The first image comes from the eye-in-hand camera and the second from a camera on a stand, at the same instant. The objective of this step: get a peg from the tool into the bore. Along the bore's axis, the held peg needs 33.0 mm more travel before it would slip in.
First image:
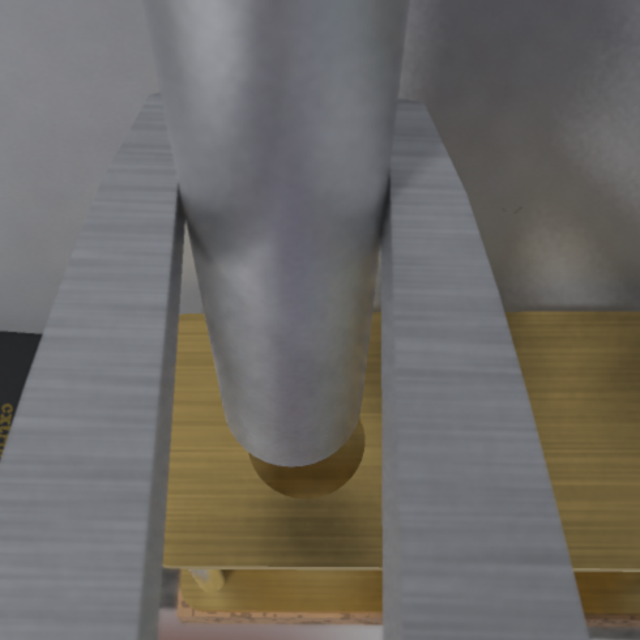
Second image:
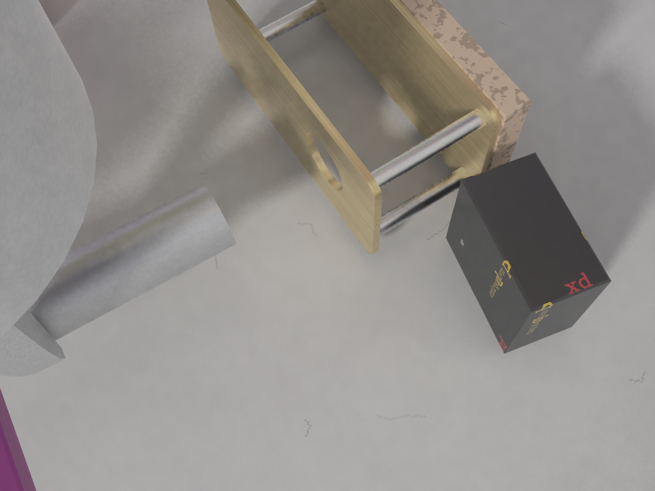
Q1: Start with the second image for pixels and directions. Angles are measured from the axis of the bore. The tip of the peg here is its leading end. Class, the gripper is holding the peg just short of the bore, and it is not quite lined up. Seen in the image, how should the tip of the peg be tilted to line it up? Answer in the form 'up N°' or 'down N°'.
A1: up 2°
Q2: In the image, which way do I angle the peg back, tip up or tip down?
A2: Tip up
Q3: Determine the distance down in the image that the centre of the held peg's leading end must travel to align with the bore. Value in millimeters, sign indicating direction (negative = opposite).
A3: 2.1
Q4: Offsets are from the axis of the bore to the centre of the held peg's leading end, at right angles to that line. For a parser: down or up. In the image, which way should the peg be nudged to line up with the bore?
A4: down
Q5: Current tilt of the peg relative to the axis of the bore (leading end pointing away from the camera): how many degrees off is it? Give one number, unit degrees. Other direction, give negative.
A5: -1
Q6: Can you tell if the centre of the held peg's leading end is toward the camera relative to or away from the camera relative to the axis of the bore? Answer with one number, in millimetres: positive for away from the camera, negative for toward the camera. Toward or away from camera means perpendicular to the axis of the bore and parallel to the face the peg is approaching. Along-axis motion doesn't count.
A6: -4.1
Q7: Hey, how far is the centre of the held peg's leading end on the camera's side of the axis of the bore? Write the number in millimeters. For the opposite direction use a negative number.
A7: 4.1
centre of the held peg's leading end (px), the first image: (292, 398)
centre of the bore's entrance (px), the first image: (306, 440)
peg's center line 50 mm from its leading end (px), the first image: (285, 221)
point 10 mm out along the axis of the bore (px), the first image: (302, 420)
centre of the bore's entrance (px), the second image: (324, 162)
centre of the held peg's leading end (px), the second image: (219, 214)
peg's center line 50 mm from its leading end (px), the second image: (45, 305)
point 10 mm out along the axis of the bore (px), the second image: (294, 179)
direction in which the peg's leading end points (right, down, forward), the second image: [0.86, -0.47, 0.17]
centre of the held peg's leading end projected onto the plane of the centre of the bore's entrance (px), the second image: (323, 153)
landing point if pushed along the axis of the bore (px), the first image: (305, 469)
